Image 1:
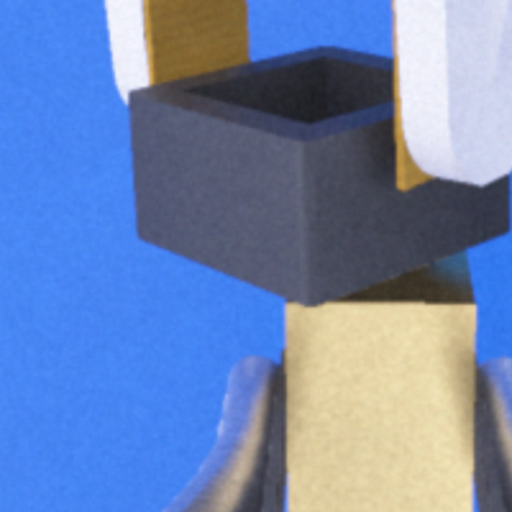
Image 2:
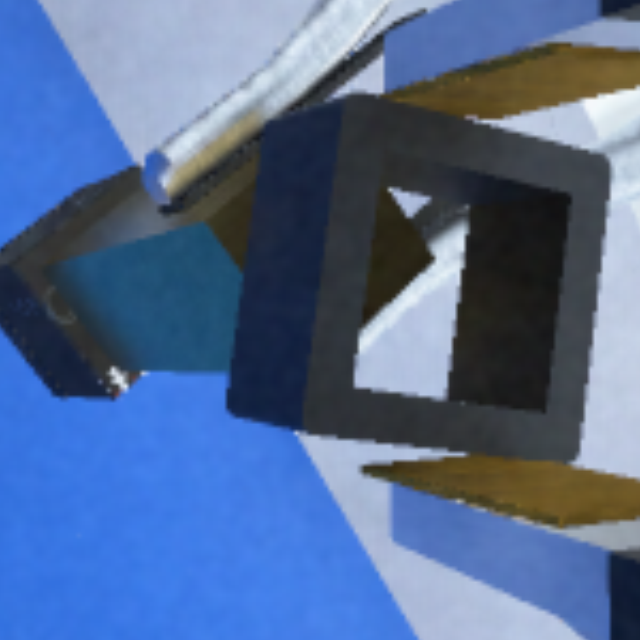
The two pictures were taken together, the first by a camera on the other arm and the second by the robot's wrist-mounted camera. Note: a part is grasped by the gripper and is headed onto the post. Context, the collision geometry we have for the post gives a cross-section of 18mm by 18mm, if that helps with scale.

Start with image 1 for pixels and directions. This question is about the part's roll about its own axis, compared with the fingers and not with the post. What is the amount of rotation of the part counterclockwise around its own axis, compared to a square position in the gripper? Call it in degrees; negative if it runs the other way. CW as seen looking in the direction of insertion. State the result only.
-10
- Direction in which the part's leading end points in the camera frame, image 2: [-0.43, 0.01, 0.90]
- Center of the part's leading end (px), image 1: [322, 235]
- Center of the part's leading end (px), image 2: [374, 287]
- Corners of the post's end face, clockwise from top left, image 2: [204, 221], [336, 111], [436, 259], [314, 374]
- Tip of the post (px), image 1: [379, 265]
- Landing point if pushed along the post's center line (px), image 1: [322, 264]
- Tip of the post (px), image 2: [326, 241]
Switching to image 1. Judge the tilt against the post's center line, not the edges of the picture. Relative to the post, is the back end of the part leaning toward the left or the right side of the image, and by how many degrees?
Toward the left side, 2 degrees
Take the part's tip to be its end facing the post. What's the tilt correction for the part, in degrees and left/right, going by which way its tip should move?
2° left
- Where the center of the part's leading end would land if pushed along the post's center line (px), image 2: [357, 289]
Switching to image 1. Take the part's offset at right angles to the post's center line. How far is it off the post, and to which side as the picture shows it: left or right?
6 mm to the left
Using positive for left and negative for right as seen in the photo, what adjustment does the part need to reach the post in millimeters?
-6 mm
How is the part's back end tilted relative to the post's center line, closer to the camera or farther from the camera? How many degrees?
3° farther
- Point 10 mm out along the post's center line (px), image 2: [381, 230]
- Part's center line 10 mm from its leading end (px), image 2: [432, 286]
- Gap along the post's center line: 3 mm
